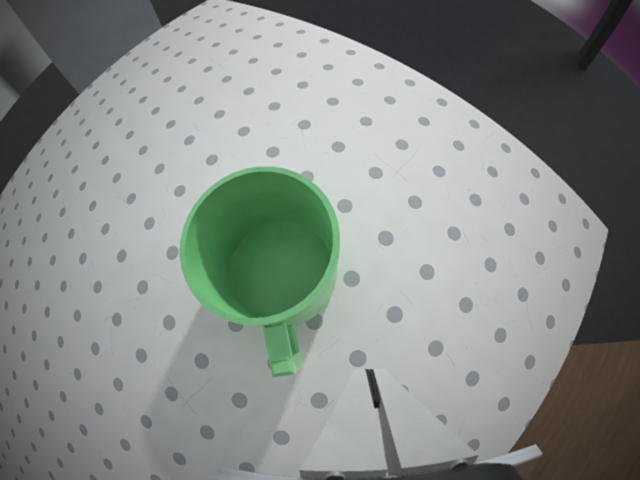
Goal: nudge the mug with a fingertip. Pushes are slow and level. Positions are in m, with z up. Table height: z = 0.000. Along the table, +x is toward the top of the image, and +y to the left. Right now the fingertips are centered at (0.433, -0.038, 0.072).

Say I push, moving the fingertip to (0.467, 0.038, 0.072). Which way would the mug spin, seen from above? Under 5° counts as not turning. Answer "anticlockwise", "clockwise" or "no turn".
clockwise

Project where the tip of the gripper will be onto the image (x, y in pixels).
(220, 304)

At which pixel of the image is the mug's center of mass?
(273, 269)

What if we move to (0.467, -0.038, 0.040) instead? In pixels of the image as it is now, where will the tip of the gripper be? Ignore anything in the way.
(361, 309)

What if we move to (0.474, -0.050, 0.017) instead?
(373, 302)

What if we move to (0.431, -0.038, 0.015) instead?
(358, 363)

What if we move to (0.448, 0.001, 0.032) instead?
(297, 340)

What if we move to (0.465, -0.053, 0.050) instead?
(388, 310)

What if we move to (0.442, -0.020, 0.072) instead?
(330, 355)

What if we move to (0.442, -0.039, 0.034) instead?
(361, 349)
